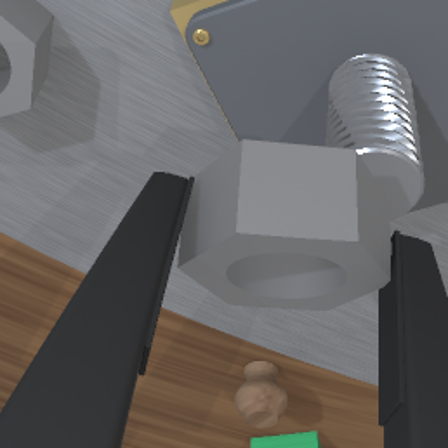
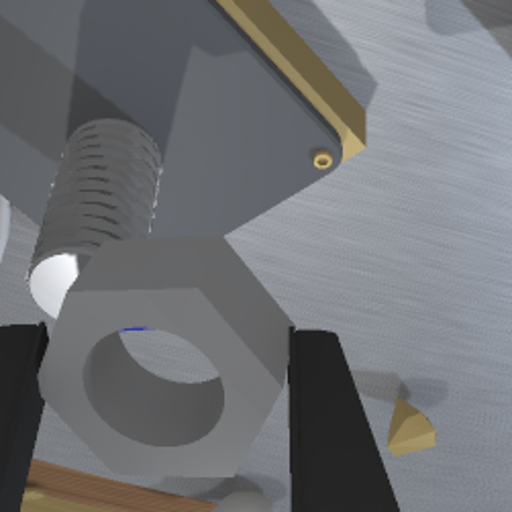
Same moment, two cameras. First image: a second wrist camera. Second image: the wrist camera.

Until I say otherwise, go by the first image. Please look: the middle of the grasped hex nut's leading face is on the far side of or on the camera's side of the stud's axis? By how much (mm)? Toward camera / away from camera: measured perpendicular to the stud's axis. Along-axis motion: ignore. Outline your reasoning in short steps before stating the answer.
The first image: leading end at (288, 190), stud at (374, 188)
The second image: leading end at (179, 329), stud at (82, 292)
Let g be the gap along the axis, d the offset away from the first image's camera, and s the offset to the right in the first image
s ≈ -19.1 mm
In the first image it looks 0.0 mm out along the axis: 0.65 g + 0.76 d + 0.07 s = 0.0
In the second image it looks 2.9 mm out along the axis: 0.75 g - 0.56 d + 0.36 s = 2.9
Solving: g = 8.8 mm, d = -5.7 mm
Answer: camera's side, 5.7 mm

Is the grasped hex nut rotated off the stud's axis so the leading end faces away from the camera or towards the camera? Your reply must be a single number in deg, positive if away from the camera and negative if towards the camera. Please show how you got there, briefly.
Leading end at (288, 190)
20 mm back along its center line: (286, 275)
If it were straight, that would be at (281, 256)
The difference has a component of 23.2 px away from the camera
At about 3.39 px/mm, that's 23.2 / 3.39 = 6.8 mm
Its back end leans asin(6.8 / 20) = 20° that way, so its leading end points towards the camera
Answer: -20

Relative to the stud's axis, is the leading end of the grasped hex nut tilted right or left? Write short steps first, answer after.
Leading end at (288, 190)
20 mm back along its center line: (286, 275)
If it were straight, that would be at (281, 256)
The difference has a component of 4.1 px right
At about 5.01 px/mm, that's 4.1 / 5.01 = 0.8 mm
Its back end leans asin(0.8 / 20) = 2° that way, so its leading end points left
Answer: left

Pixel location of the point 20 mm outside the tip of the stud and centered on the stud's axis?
(376, 249)

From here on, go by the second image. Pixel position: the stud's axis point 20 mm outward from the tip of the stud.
(66, 372)

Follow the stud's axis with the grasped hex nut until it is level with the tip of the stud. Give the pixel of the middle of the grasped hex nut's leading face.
(182, 295)

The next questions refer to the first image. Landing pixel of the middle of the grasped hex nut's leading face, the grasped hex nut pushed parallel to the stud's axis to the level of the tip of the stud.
(291, 165)

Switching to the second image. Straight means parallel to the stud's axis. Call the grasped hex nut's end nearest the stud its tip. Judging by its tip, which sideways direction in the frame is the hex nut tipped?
Right
